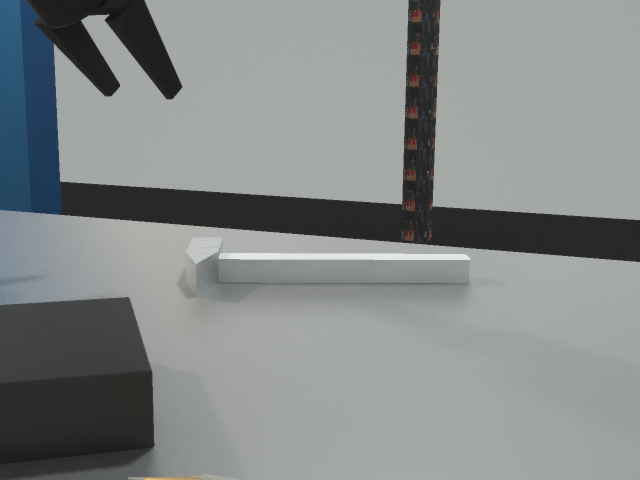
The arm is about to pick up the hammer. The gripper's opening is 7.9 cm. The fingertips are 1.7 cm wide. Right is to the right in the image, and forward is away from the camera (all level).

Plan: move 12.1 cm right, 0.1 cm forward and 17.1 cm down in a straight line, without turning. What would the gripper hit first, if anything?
The hammer
